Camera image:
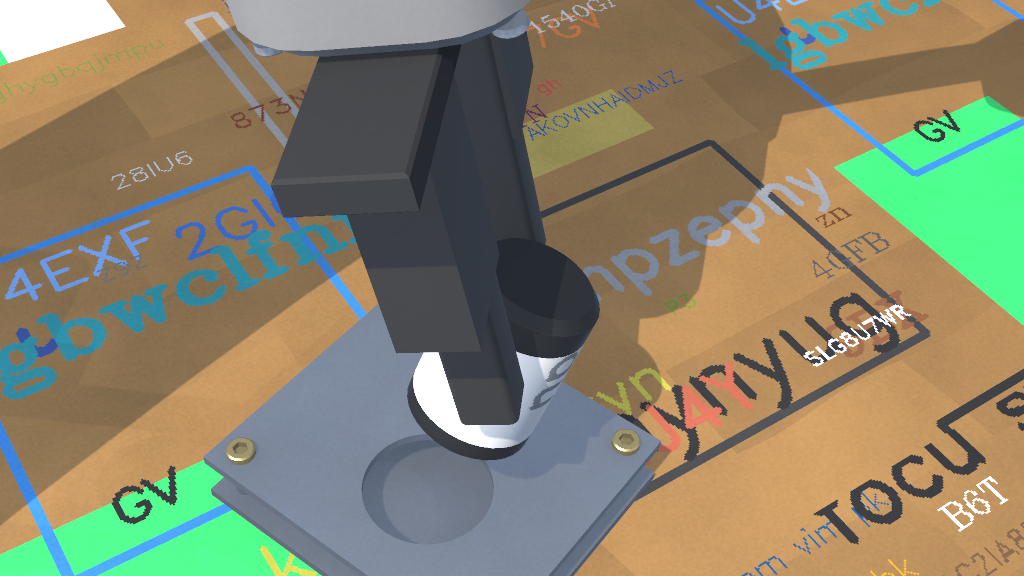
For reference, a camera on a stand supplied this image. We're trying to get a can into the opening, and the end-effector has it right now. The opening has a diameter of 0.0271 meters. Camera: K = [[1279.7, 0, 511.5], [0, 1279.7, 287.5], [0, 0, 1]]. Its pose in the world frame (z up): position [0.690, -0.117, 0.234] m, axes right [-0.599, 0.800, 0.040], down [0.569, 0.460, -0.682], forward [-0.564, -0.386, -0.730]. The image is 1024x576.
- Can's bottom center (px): (465, 416)
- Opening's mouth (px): (427, 487)
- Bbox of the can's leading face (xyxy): [413, 376, 515, 458]
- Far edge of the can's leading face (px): (462, 378)
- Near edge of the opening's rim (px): (427, 544)
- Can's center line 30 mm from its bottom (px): (525, 303)
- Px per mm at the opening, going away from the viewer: 4.1
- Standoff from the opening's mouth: 25.3 mm
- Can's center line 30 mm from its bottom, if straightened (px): (467, 311)
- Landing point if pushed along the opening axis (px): (463, 491)

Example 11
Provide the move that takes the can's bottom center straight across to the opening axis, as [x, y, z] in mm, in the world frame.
[3.7, -6.4, 0.0]

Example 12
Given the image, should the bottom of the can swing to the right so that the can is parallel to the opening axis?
Yes

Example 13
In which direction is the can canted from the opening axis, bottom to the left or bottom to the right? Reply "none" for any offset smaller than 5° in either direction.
Left

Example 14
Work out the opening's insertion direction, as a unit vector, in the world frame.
[0.00, 0.00, -1.00]

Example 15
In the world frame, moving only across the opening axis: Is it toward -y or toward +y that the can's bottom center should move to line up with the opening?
-y

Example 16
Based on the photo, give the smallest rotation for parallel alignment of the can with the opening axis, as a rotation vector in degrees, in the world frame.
[11, 18, 0]

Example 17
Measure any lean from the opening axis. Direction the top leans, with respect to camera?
Away from the camera.

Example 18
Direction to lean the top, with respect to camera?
Toward the camera.

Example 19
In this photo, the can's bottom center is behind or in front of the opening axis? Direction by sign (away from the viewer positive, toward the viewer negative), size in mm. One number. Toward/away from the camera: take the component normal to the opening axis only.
-1.1

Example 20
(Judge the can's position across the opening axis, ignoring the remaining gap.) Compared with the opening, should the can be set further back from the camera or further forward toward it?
Further back
